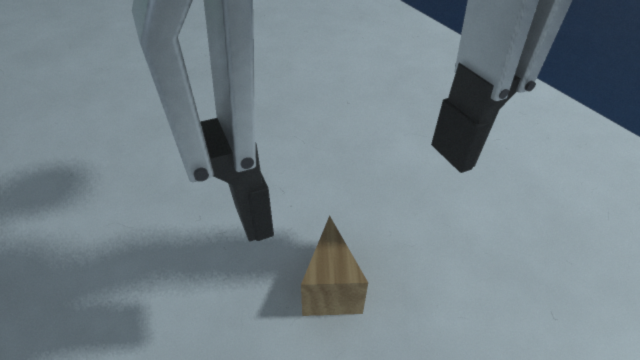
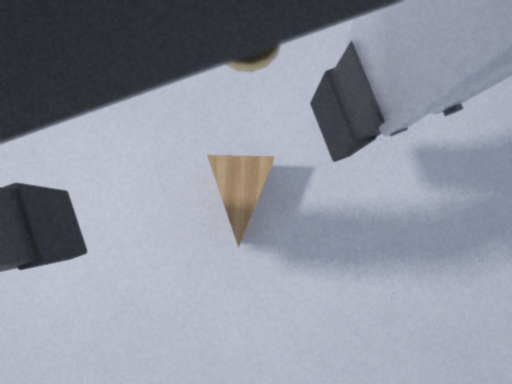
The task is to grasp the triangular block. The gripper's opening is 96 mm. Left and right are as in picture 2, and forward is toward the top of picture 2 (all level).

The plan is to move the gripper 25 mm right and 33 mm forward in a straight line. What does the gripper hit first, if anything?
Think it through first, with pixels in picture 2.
Path of the gripper's tip: (201, 176) to (267, 89)
Height above the table: 91 mm to 91 mm
Nothing is in the way.
Answer: Nothing
